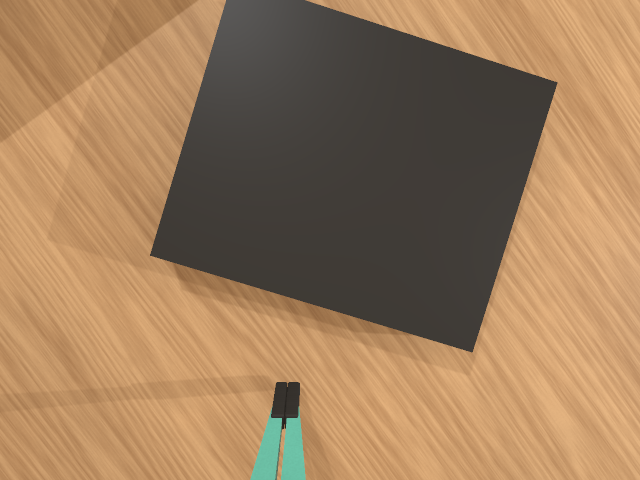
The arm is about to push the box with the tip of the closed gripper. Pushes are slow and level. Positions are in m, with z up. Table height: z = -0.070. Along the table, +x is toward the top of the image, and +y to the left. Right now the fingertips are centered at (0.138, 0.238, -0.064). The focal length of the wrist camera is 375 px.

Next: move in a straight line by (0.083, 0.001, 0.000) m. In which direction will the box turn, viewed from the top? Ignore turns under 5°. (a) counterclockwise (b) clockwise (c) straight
b
